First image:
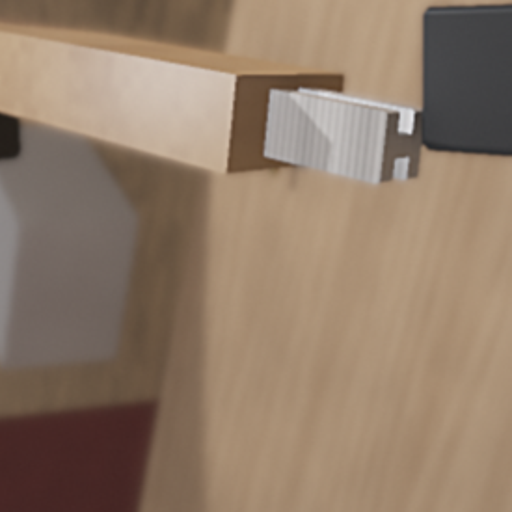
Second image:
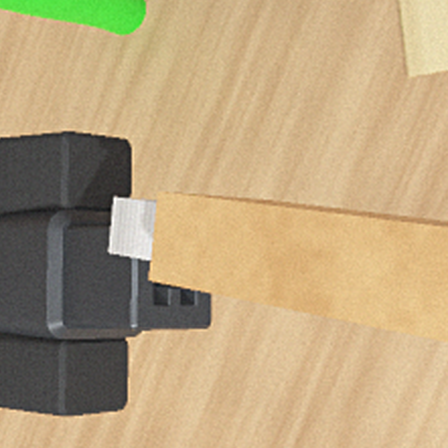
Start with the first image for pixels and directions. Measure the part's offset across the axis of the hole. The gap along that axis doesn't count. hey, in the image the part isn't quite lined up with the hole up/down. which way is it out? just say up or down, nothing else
down
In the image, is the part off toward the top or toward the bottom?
Bottom
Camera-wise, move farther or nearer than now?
Farther
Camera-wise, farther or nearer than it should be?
Nearer
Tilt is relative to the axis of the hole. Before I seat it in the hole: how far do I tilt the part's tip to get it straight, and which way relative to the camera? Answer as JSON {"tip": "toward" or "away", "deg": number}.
{"tip": "away", "deg": 4}
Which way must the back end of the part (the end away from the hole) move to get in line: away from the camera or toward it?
Toward it
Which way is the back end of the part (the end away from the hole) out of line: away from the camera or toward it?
Away from the camera
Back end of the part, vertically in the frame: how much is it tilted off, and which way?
7°, up
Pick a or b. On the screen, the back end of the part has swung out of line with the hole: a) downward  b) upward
b
